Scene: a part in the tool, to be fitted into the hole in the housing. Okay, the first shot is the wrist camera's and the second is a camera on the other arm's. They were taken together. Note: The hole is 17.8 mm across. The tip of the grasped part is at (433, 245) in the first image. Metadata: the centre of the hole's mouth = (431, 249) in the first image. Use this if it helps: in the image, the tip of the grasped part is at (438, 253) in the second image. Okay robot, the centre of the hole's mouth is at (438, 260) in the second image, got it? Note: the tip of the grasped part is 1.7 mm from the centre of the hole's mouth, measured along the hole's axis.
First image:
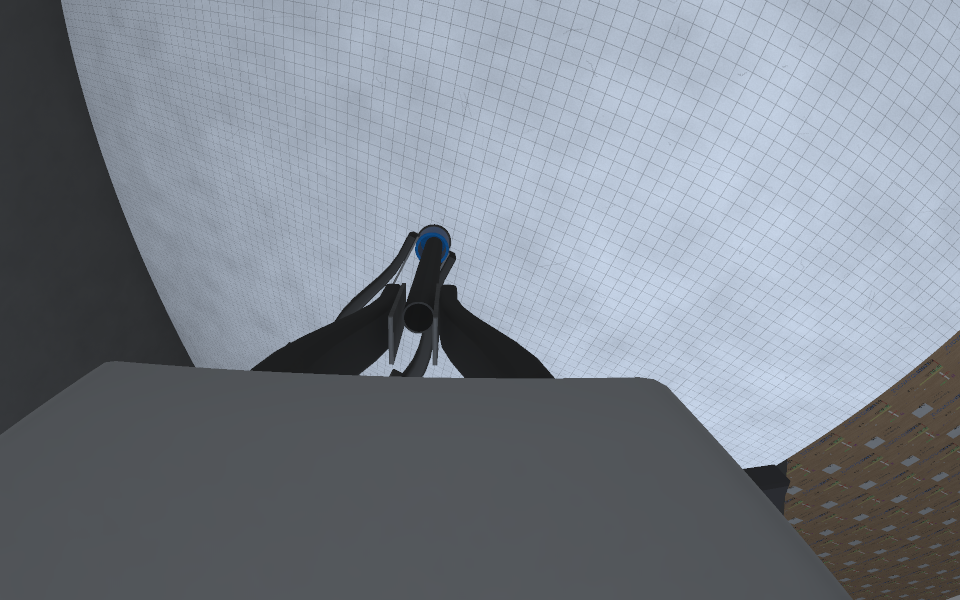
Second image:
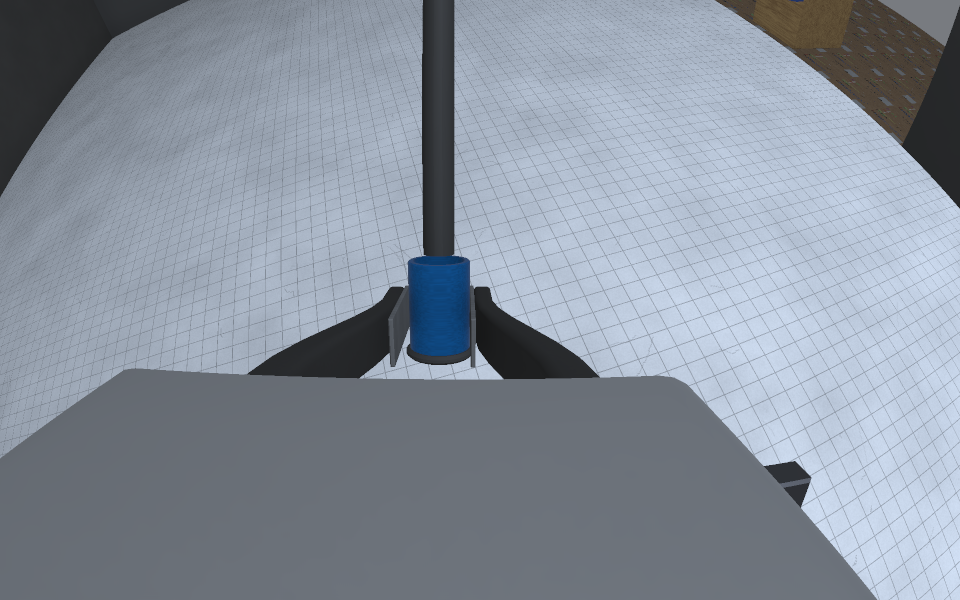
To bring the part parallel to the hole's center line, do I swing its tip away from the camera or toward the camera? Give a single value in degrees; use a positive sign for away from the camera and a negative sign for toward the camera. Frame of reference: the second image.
0

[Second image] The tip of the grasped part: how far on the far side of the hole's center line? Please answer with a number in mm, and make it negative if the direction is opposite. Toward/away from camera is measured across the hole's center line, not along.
3.0

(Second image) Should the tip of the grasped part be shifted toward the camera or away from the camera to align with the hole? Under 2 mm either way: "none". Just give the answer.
Toward
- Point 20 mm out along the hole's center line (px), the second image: (438, 201)
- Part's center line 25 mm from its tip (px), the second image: (438, 182)
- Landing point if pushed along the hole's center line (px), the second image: (439, 258)
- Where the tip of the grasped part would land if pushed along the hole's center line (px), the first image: (434, 245)
